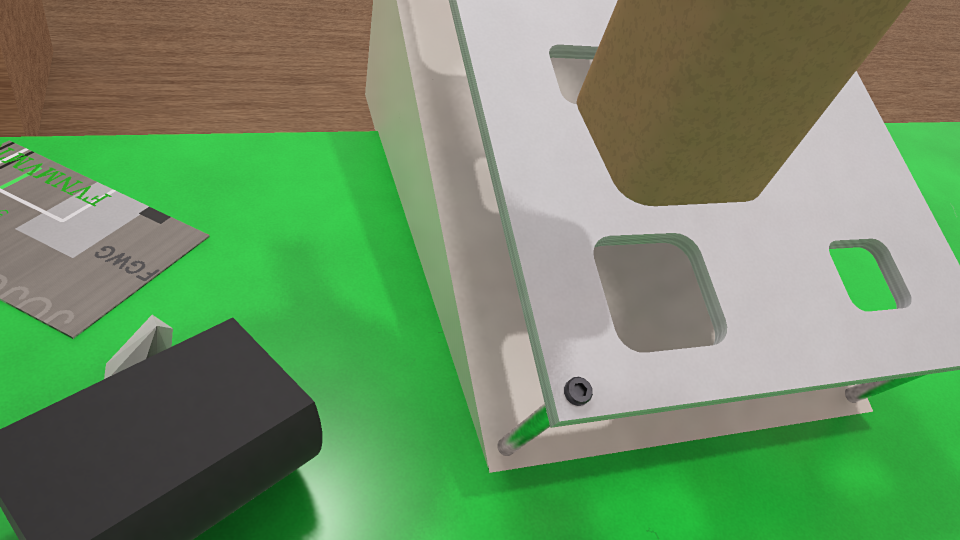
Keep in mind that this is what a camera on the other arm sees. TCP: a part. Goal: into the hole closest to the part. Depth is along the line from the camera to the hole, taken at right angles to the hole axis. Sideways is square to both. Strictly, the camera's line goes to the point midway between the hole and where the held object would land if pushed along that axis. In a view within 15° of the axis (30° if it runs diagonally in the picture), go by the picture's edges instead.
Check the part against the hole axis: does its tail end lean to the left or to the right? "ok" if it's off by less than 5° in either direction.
left
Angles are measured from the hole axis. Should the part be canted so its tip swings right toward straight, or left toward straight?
Left
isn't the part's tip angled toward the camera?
yes
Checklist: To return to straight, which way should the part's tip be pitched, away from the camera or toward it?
The tip should be pitched 5° away from the camera.
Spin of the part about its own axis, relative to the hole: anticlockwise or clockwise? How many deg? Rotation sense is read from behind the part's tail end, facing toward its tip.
1° anticlockwise
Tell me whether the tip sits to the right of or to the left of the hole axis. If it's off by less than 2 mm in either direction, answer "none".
left
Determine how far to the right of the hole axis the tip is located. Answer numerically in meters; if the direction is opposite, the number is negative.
-0.020
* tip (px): (667, 143)
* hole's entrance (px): (660, 289)
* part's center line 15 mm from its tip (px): (706, 75)
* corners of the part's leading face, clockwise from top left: (568, 89), (701, 90), (771, 200), (625, 208)
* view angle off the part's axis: 55°
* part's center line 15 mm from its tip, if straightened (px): (714, 86)
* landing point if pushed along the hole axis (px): (572, 258)
